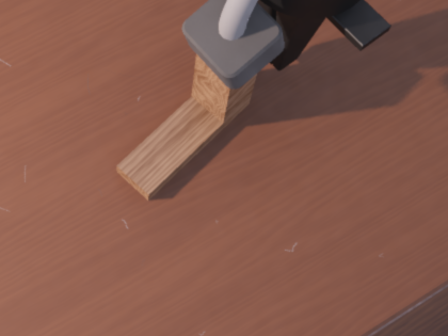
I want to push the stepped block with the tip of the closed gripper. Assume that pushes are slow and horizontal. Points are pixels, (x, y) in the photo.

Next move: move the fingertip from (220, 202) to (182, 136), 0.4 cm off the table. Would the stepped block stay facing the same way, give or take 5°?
No.
